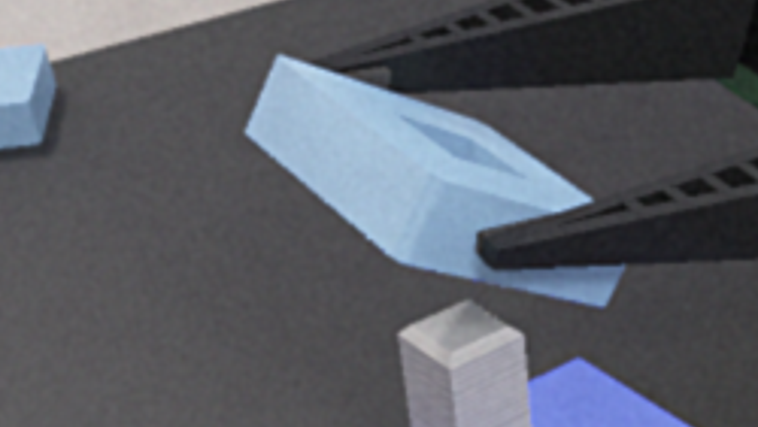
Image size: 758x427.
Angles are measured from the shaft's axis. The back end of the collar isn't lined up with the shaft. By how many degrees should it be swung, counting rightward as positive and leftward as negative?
-30.8°

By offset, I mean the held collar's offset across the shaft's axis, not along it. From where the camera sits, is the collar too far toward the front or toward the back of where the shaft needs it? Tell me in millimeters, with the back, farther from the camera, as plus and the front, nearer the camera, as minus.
-2 mm

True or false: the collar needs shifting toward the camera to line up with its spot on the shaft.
False

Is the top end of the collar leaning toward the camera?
No

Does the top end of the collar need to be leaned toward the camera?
Yes

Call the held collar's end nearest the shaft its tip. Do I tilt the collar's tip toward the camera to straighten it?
No.

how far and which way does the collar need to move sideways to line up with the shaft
3 mm right
